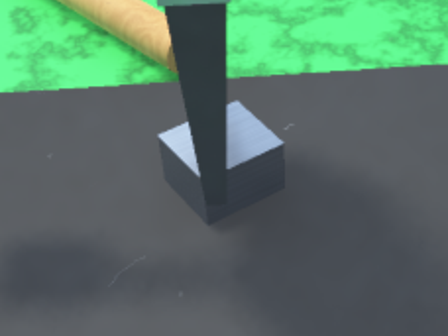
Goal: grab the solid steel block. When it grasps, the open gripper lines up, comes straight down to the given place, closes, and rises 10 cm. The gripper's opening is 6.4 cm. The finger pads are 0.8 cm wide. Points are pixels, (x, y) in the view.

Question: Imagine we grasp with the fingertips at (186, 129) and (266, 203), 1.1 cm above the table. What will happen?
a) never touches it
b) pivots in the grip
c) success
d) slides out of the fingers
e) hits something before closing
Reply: c
